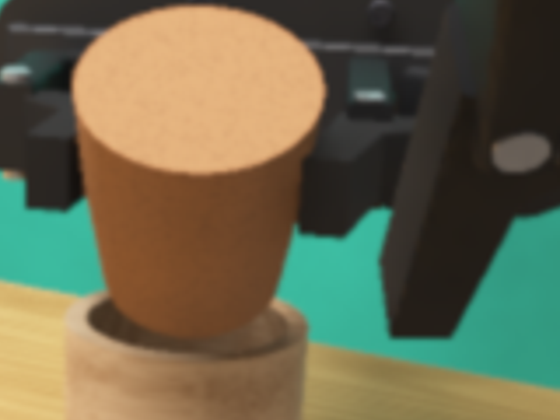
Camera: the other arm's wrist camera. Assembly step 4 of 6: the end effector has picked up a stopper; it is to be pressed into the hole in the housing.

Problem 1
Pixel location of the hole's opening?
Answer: (186, 318)
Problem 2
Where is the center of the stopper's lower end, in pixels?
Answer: (191, 268)
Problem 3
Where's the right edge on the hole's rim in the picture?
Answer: (287, 323)
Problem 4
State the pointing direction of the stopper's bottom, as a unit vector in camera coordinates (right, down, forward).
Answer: [0.02, 0.63, 0.78]
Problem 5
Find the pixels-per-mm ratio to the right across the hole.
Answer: 6.3
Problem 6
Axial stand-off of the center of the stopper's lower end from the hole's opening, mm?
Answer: 9.3 mm
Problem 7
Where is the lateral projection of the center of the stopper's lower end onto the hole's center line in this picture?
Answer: (189, 263)
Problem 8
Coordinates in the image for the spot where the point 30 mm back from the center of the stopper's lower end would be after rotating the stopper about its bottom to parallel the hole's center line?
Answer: (200, 74)
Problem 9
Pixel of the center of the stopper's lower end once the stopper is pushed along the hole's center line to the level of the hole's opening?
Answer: (189, 325)
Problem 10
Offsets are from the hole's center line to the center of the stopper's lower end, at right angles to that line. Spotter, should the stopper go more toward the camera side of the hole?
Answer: No
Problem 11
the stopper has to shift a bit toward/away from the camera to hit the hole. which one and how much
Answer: away, 3.0 mm
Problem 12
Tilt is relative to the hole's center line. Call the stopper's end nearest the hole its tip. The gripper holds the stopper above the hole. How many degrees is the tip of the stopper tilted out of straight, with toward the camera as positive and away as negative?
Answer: -32°
